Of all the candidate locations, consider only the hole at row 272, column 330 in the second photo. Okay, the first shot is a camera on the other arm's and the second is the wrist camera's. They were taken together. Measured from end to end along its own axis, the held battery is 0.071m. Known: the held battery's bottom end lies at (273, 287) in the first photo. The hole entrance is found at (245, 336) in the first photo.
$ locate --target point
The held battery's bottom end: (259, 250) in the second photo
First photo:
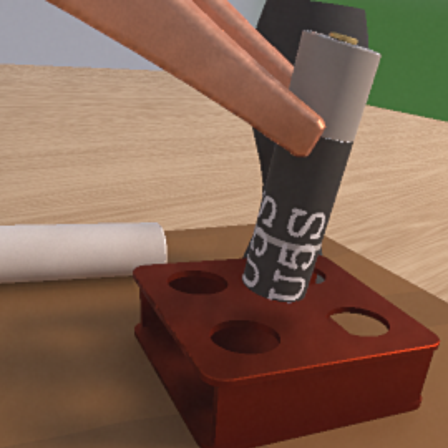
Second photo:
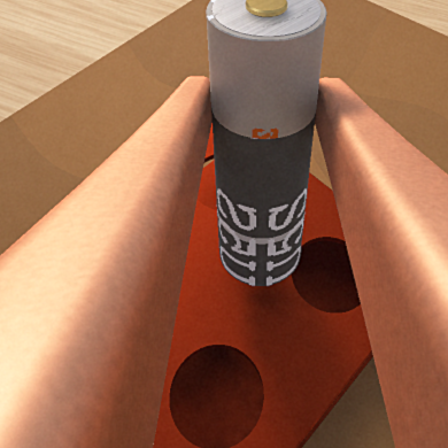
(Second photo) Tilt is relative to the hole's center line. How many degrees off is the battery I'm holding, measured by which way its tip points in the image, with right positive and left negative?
4°
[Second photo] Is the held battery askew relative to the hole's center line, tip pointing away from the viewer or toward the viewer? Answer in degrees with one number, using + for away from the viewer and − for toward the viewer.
-7
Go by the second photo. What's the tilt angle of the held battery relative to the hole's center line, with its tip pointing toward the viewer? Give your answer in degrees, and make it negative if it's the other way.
7
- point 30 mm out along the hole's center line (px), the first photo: (254, 239)
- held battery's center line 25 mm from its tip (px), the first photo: (294, 212)
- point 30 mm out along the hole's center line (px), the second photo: (350, 214)
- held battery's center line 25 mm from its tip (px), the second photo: (261, 184)
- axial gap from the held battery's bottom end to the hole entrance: 9 mm
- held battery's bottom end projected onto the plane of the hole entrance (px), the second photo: (258, 266)
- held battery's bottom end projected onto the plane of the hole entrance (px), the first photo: (270, 312)
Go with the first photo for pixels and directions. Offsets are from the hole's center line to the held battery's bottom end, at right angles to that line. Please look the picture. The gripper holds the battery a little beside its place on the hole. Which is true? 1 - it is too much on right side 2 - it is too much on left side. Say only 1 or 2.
1
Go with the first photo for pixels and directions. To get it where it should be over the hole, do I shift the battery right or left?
left
